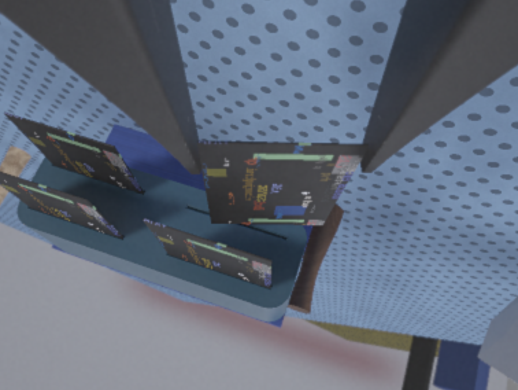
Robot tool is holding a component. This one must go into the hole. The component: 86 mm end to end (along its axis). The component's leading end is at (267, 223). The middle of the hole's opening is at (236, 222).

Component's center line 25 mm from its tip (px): (270, 206)
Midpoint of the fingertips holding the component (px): (280, 163)
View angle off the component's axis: 17°
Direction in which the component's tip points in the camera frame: [-0.04, 0.34, 0.94]
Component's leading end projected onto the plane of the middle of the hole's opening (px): (267, 231)
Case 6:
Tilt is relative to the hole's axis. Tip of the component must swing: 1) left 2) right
2
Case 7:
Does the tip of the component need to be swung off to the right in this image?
Yes.
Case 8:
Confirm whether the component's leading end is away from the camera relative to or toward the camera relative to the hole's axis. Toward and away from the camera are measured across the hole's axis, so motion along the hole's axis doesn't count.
Toward
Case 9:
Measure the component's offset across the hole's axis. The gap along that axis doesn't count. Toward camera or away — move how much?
6 mm away from the camera.
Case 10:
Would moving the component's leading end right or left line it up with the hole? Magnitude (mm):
15 mm left
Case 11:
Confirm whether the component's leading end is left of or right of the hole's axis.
Right
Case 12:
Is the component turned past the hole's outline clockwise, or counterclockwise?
counterclockwise
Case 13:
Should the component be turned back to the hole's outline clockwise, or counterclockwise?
clockwise
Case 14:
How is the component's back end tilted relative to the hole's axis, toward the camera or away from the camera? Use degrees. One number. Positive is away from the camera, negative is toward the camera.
-2
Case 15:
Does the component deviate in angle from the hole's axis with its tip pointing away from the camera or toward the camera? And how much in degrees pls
2° away
